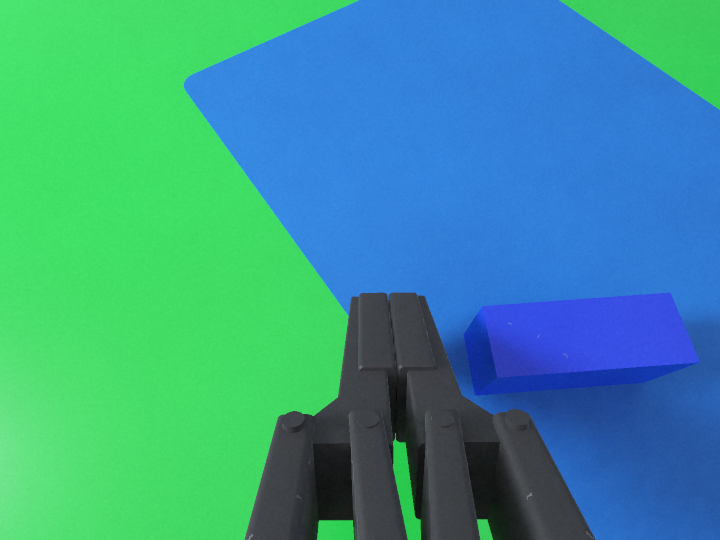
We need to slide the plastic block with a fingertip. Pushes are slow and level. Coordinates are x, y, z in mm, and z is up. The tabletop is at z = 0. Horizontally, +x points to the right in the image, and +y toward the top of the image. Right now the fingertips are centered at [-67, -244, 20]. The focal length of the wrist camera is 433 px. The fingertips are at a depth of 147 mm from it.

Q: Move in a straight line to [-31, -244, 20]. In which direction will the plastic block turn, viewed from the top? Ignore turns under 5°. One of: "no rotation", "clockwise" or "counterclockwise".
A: no rotation
